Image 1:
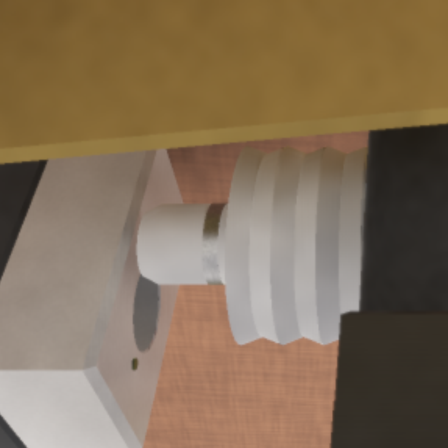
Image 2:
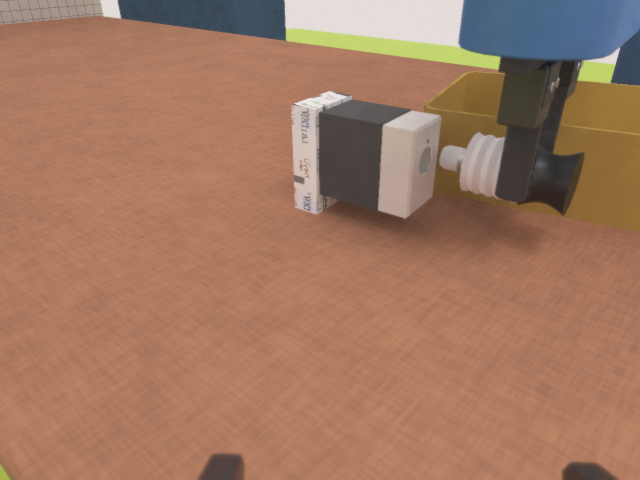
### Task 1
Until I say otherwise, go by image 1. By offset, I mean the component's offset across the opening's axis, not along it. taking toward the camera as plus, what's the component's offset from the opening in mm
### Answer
+12.5 mm
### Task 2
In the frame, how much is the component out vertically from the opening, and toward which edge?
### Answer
10.3 mm, toward the top edge
